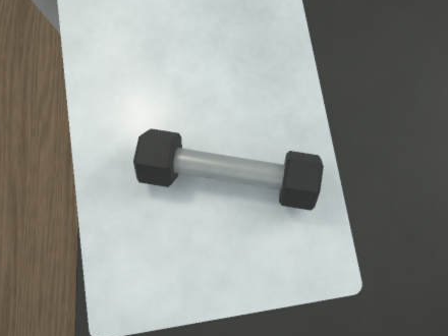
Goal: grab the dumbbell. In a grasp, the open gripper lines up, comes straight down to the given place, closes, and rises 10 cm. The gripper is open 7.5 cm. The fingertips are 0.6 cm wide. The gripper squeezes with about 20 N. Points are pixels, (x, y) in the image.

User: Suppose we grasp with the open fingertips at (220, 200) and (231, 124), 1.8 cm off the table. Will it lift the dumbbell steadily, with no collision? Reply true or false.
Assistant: true
